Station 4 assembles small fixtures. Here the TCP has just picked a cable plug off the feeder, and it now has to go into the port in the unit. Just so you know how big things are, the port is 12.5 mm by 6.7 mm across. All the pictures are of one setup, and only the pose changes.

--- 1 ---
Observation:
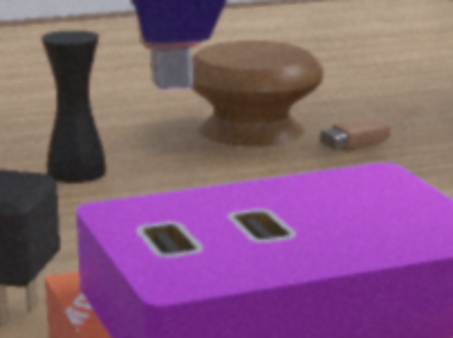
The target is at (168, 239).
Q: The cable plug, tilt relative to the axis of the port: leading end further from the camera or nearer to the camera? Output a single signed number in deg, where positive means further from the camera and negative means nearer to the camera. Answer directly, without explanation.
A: -8
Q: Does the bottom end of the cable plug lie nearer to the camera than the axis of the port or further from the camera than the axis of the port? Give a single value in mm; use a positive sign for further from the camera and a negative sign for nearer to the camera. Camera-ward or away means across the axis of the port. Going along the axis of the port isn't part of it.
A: 13.7
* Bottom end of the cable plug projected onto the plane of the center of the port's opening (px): (171, 209)
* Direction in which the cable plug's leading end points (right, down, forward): [0.05, 0.93, 0.37]

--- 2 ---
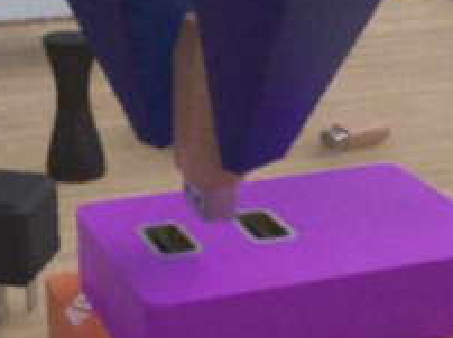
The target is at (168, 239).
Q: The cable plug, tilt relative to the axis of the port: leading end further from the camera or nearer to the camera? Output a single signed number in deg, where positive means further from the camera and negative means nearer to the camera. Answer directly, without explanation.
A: 0
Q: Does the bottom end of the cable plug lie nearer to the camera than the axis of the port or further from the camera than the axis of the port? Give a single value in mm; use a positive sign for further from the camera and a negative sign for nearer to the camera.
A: -2.6
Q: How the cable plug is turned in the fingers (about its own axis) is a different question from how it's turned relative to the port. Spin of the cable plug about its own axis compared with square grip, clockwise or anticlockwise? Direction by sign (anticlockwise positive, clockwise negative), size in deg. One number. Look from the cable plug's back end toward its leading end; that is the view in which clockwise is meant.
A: -27
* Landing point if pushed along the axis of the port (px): (208, 245)
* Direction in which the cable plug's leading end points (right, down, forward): [0.01, 0.86, 0.50]
